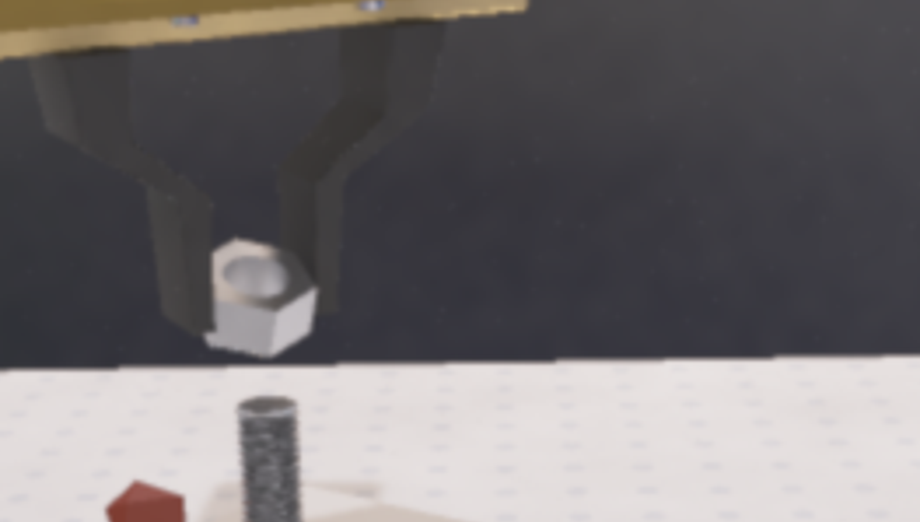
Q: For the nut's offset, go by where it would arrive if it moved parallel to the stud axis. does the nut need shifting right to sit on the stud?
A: yes
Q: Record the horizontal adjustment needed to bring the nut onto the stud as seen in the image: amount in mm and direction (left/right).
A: 2.3 mm right
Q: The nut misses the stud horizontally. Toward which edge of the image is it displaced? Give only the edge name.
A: left
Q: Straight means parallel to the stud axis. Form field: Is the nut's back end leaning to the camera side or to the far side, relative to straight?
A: The back end leans 22.6° to the camera side.
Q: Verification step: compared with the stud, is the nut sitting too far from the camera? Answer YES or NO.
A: YES
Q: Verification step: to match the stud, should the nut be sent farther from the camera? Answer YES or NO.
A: NO
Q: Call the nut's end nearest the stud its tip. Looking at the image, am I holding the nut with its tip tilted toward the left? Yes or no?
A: Yes
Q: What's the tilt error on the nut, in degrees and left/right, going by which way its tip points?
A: 9.6° left
